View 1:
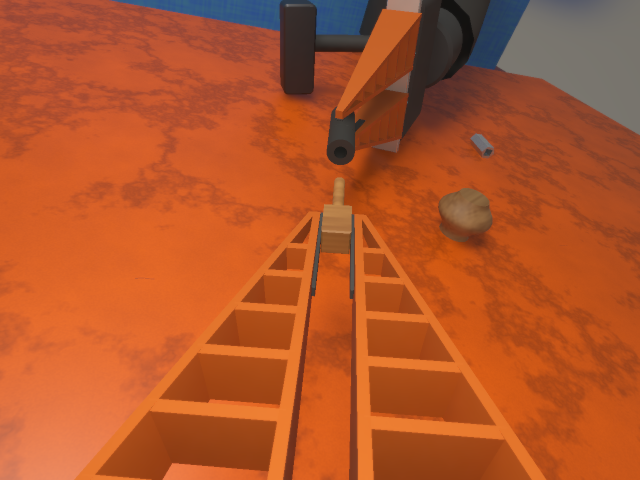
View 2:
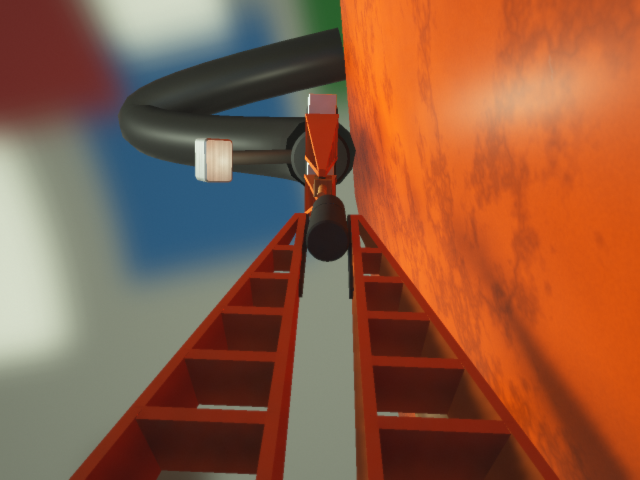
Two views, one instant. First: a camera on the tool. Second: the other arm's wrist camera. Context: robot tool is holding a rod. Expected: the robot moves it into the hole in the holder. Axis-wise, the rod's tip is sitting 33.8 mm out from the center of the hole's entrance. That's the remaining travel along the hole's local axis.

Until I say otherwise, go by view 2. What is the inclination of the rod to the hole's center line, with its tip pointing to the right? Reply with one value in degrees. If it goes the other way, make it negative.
0
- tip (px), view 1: (339, 182)
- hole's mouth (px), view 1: (340, 152)
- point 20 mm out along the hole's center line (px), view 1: (339, 173)
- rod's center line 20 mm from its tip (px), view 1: (337, 209)
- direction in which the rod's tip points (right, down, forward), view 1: [0.07, -0.63, 0.77]
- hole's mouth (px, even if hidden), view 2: (328, 210)
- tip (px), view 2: (321, 196)
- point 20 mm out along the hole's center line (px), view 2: (328, 201)
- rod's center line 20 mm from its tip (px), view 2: (322, 189)
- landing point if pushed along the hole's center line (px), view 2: (319, 211)
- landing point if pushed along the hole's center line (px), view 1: (341, 145)
